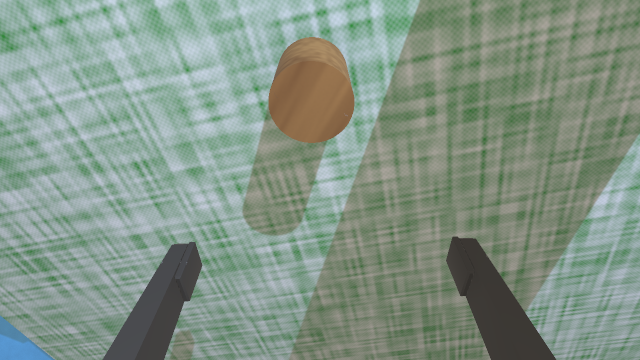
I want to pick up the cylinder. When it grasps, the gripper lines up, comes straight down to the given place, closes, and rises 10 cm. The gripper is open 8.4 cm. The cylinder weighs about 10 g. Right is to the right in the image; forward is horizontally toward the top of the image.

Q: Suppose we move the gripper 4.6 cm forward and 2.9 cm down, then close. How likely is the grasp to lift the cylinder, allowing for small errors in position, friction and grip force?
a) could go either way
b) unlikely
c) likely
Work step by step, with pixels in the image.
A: Open fingertips: (196, 91) and (448, 85)
Their height above the table: 2.0 cm
Way in: clear.
The fingers overlap it by 1.1 cm from their tips.
Width at the pads: 2.6 cm
Once gripped, the pads press on it head-on.
Weight: about 10 g
Center of mass: (312, 87), 0.1 cm horizontally from the middle of where it's gripped
The pads can hold that.
Answer: c
